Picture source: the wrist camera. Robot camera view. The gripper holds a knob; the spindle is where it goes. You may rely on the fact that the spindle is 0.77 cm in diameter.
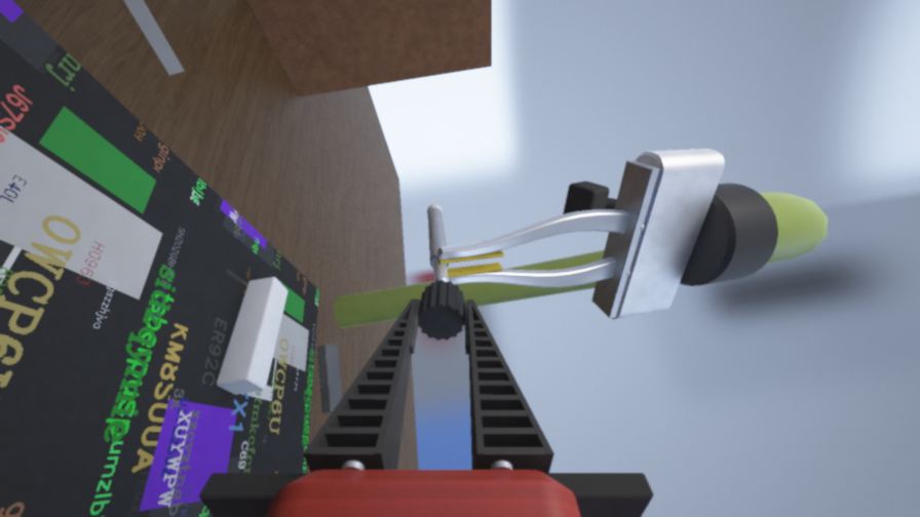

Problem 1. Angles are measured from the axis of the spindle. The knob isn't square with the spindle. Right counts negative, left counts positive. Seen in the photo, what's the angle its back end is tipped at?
5°

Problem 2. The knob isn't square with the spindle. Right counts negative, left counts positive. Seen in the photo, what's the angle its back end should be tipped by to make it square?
-5°

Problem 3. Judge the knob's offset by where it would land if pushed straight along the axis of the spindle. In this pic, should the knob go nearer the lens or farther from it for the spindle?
Farther
